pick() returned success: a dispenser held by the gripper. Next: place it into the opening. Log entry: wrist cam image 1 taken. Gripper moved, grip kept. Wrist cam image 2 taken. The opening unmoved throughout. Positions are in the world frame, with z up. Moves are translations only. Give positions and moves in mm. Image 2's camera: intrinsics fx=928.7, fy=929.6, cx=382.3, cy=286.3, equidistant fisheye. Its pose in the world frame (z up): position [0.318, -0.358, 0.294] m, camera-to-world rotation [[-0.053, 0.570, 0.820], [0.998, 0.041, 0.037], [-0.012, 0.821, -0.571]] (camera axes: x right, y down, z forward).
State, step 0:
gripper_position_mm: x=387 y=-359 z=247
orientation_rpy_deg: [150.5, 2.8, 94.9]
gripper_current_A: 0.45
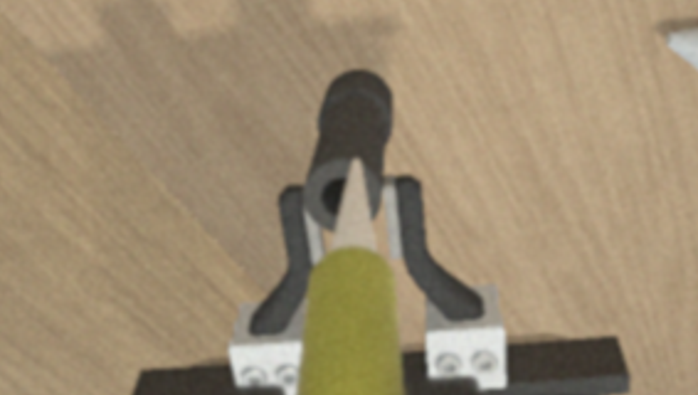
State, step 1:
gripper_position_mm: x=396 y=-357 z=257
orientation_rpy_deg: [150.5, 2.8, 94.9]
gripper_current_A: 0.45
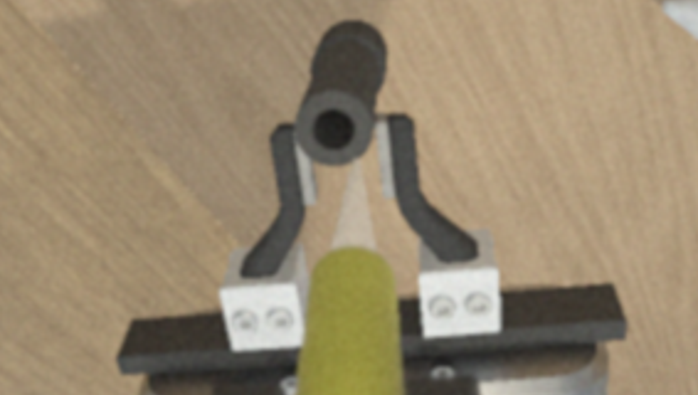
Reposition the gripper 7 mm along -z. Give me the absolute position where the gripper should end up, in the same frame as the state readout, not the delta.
x=396 y=-357 z=250

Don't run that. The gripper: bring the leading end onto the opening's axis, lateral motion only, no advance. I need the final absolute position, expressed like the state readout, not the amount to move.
x=397 y=-362 z=257

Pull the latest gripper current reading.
0.45 A

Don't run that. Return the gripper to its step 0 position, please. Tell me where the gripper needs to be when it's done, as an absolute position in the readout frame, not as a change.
x=387 y=-359 z=247
